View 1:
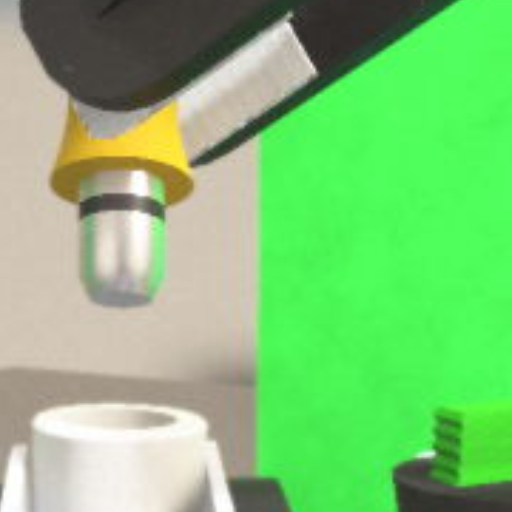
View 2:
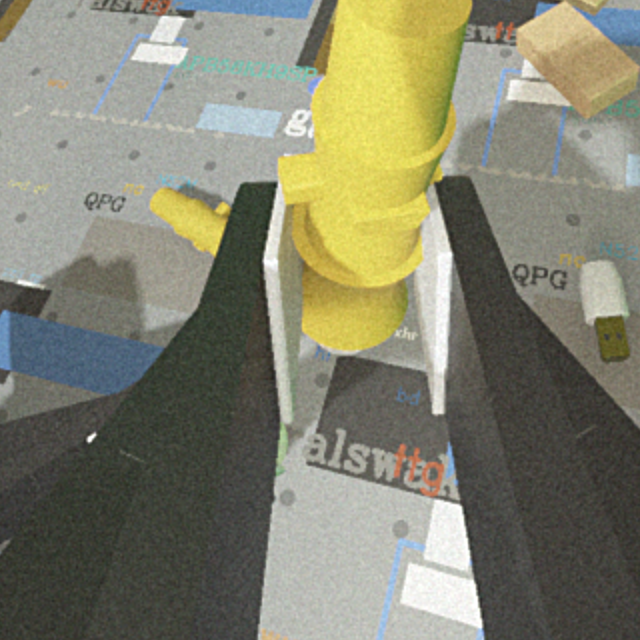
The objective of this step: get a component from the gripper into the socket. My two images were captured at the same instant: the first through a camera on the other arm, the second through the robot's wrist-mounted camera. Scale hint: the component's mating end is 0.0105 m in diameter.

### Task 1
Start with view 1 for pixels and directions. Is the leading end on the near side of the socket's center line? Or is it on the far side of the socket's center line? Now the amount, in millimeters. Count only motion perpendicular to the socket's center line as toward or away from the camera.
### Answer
far side, 31 mm
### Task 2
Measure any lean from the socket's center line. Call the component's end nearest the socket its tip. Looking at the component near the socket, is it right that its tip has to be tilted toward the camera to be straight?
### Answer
No
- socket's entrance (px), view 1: (119, 418)
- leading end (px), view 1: (120, 300)
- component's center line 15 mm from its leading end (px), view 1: (122, 179)
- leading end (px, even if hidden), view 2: (342, 331)
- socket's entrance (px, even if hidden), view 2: (191, 424)
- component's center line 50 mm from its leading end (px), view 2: (377, 148)
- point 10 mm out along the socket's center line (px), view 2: (166, 415)
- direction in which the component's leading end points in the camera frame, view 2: [-0.15, 0.58, 0.80]
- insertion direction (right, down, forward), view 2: [0.14, 0.47, 0.87]
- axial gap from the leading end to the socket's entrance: 9 mm
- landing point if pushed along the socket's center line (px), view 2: (353, 344)
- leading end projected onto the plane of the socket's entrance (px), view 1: (120, 372)
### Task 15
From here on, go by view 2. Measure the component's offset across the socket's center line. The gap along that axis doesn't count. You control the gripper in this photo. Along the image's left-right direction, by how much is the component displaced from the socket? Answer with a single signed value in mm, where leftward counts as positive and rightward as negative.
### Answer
-29 mm
